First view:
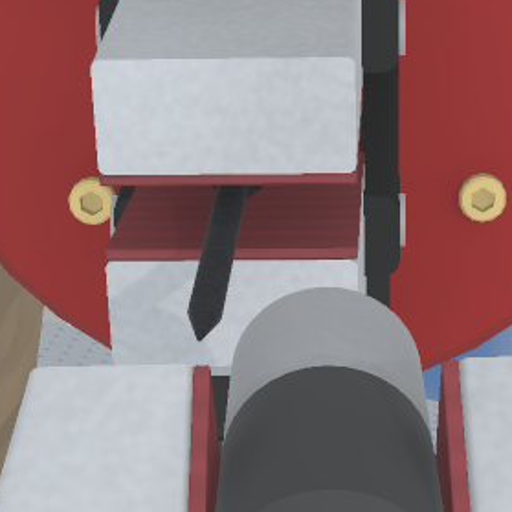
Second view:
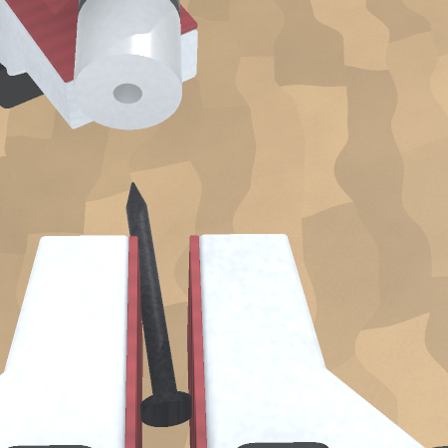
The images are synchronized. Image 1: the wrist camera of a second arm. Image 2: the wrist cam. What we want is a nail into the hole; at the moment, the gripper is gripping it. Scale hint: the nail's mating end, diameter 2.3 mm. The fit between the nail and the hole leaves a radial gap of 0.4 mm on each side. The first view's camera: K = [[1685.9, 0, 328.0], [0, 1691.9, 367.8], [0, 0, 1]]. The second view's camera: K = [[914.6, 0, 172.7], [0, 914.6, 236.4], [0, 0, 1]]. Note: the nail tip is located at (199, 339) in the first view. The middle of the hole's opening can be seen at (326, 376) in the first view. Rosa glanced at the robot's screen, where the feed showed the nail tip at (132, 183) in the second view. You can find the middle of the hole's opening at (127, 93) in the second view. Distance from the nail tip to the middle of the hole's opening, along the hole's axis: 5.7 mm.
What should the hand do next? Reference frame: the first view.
Tilt the nail's rear end 2.3° left and 7.6° away from the camera, pivoting on its leading end. Shift the nail 8 mm right. Then slide it straight in.
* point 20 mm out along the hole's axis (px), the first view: (323, 265)
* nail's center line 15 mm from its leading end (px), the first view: (222, 235)
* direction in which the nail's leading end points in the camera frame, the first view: [-0.04, 0.50, -0.86]
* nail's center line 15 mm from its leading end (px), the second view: (150, 297)
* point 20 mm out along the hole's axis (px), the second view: (124, 252)
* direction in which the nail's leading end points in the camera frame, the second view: [-0.14, -0.78, 0.60]
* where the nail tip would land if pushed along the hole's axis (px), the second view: (133, 143)
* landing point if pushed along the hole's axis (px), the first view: (193, 374)
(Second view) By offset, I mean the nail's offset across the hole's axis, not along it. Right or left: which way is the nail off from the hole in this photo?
It's off to the right.
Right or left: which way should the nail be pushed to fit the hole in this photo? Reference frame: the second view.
It should be pushed to the left.
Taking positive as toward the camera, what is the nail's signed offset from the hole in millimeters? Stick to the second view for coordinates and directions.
-8 mm
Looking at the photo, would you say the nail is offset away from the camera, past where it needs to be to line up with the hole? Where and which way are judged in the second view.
Yes
